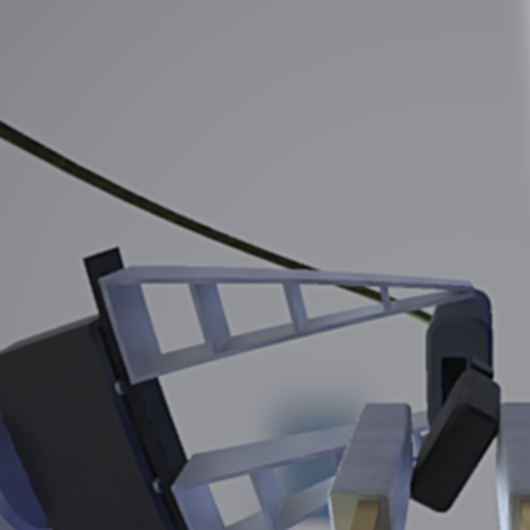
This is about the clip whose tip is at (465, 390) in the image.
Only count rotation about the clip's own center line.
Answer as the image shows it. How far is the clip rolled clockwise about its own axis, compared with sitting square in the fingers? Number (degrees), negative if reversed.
29
